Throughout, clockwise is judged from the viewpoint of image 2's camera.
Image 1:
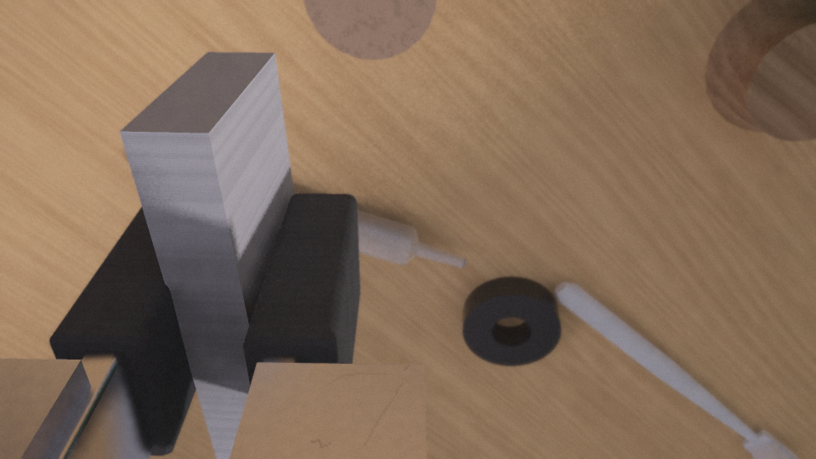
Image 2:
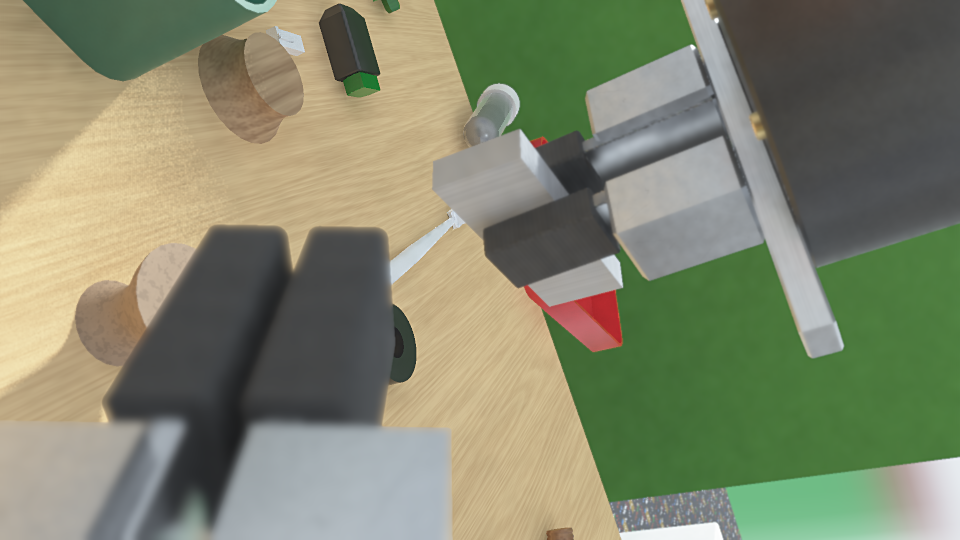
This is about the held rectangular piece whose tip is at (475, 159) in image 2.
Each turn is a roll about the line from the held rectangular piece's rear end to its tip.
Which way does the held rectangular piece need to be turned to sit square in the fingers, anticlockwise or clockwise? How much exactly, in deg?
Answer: anticlockwise, 4°

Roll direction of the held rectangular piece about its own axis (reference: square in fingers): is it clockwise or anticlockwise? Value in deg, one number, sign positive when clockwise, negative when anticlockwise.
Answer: +4
